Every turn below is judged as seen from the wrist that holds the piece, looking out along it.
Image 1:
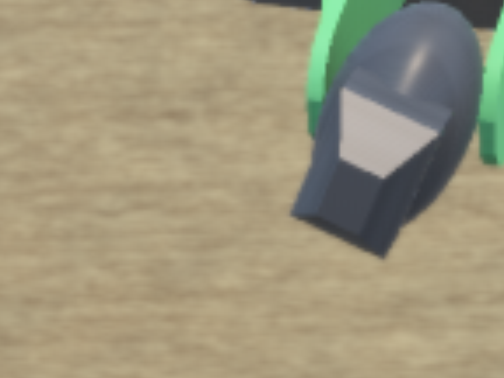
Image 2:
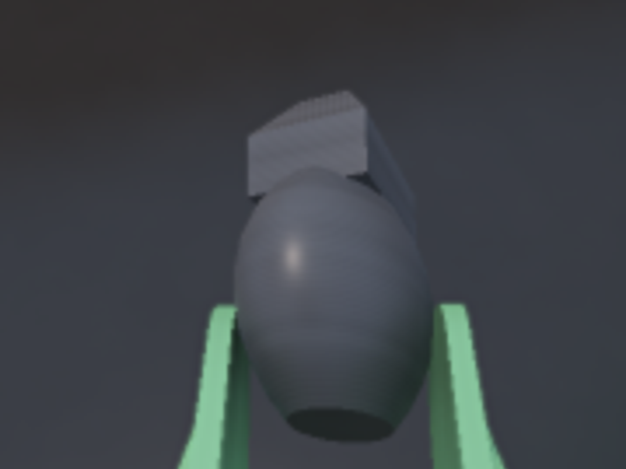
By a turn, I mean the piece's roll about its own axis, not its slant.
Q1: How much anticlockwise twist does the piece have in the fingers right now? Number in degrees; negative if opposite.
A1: 20

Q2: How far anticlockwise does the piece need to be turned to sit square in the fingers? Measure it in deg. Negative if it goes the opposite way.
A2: -20
